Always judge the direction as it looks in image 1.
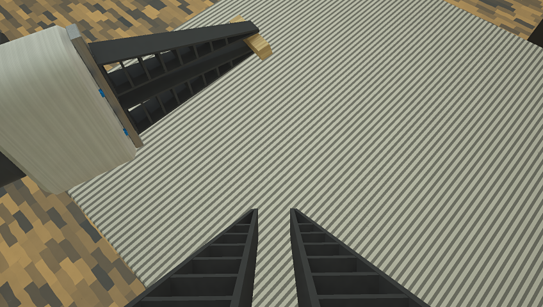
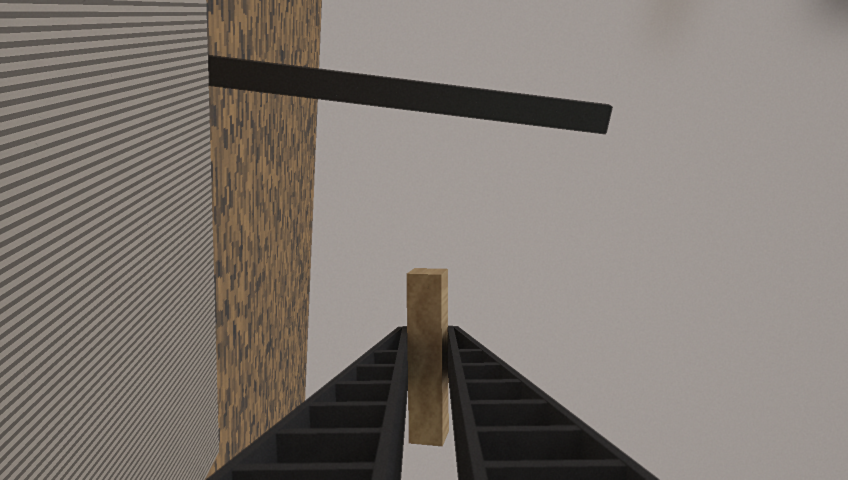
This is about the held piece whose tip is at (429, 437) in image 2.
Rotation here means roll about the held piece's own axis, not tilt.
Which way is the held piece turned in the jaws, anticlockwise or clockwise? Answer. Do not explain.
anticlockwise
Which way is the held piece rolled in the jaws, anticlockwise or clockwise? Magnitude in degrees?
anticlockwise, 12.5°
